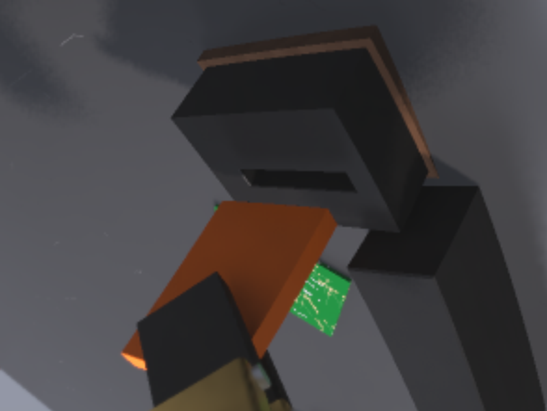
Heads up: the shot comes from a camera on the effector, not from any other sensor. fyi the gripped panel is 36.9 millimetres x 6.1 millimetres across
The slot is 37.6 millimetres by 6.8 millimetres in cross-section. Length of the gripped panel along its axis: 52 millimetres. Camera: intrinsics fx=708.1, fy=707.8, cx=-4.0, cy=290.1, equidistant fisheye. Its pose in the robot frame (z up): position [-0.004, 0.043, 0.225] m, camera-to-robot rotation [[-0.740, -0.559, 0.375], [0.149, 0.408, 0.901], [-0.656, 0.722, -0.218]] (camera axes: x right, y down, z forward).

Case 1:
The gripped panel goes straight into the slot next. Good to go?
Yes. It's lined up and straight, so push it straight in.
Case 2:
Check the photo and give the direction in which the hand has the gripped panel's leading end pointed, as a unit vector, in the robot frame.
[0.07, -0.08, -0.99]
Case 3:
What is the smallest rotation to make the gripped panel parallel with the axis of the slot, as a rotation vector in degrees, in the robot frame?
[0, 0, 0]
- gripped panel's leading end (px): (277, 211)
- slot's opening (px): (294, 180)
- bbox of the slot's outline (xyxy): [238, 169, 356, 192]
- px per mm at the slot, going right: 3.7
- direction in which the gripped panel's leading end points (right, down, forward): [0.59, -0.79, 0.17]
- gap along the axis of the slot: 11 mm
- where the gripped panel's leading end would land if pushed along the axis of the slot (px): (295, 180)
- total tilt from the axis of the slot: 0°
